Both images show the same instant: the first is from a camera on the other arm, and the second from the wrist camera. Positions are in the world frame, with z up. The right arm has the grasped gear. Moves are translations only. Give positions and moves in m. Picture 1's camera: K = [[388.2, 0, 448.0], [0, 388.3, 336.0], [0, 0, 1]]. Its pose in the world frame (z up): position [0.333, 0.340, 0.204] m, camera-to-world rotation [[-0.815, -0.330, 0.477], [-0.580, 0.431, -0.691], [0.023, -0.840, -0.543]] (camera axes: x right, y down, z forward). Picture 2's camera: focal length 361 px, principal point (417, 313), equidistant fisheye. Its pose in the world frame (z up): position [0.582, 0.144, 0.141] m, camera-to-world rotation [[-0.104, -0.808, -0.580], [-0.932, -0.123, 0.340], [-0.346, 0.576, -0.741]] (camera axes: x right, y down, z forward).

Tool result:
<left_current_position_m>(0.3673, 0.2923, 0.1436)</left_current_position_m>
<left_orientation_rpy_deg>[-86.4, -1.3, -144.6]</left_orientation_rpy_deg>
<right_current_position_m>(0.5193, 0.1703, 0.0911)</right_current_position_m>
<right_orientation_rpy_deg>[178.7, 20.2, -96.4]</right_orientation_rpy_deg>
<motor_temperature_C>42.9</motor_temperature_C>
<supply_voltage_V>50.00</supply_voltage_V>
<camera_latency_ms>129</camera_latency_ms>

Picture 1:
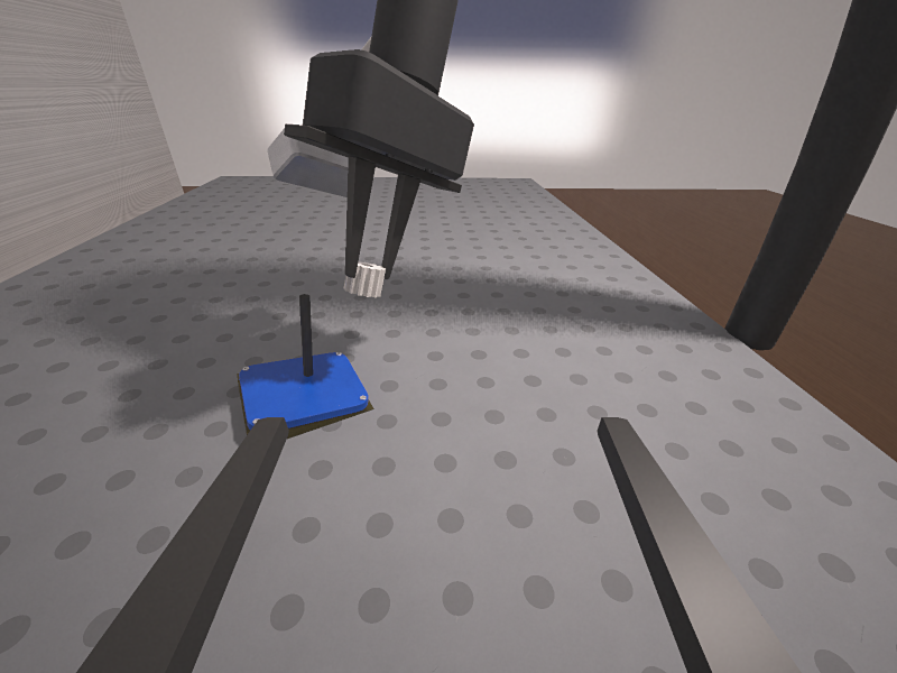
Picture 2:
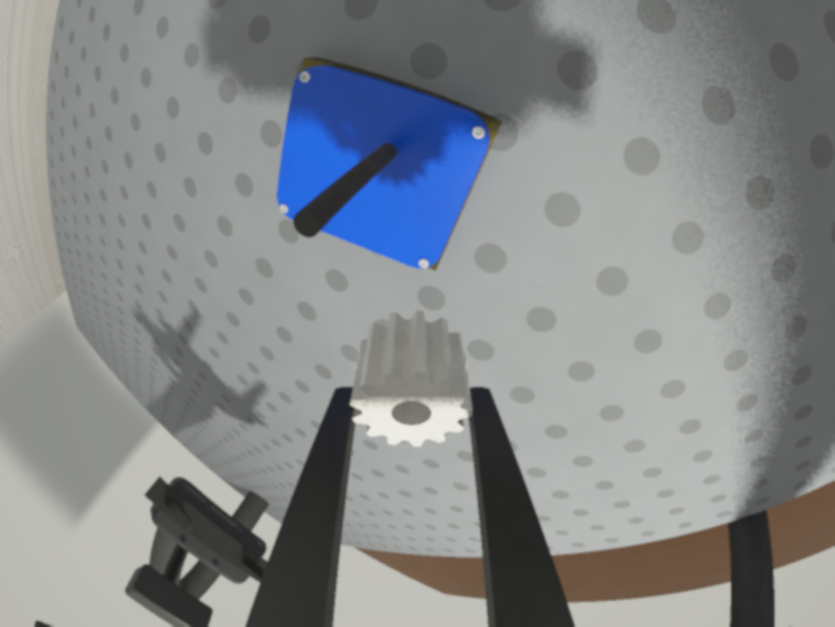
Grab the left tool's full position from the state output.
(0.3673, 0.2923, 0.1436)
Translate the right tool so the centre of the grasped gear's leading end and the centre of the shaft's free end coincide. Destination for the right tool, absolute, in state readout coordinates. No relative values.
(0.5513, 0.1950, 0.0878)
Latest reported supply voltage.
50.00 V
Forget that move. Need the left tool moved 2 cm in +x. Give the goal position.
(0.3873, 0.2923, 0.1436)
